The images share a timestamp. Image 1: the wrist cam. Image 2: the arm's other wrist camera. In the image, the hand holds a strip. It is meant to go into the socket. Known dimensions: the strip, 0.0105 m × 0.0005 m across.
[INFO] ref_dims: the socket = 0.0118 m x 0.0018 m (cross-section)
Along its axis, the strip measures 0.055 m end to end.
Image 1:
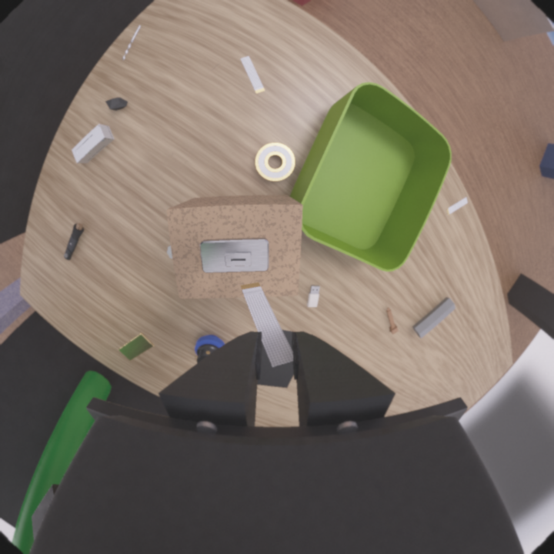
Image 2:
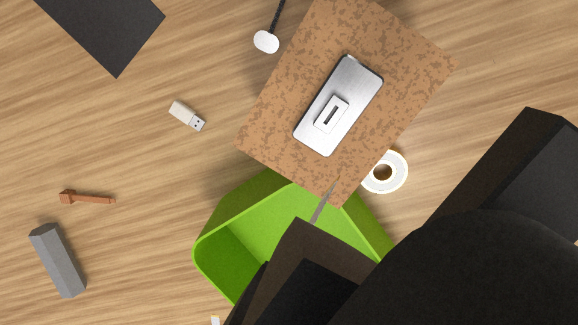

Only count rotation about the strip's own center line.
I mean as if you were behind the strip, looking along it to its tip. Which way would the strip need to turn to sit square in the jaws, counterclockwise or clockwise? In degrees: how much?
counterclockwise, 3°
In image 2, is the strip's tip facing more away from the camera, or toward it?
away
